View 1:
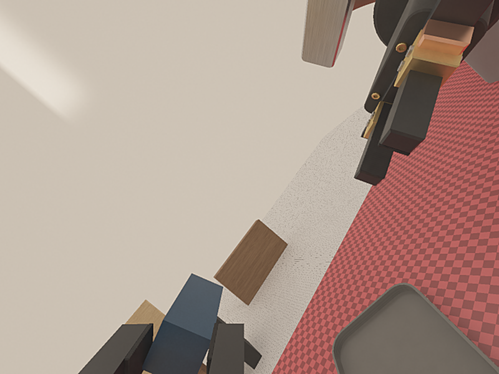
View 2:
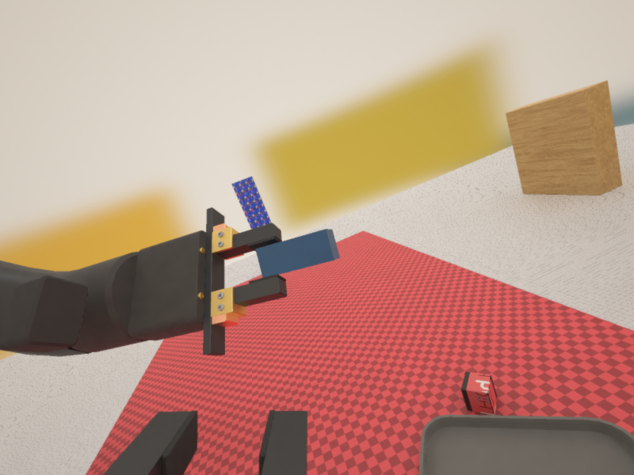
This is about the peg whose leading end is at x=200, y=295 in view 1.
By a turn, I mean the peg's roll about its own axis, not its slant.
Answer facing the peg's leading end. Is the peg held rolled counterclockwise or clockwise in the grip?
counterclockwise

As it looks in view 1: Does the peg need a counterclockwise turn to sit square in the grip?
yes

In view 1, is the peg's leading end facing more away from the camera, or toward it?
away

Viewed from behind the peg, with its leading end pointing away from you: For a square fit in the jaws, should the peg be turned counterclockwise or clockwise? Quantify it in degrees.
23 deg counterclockwise
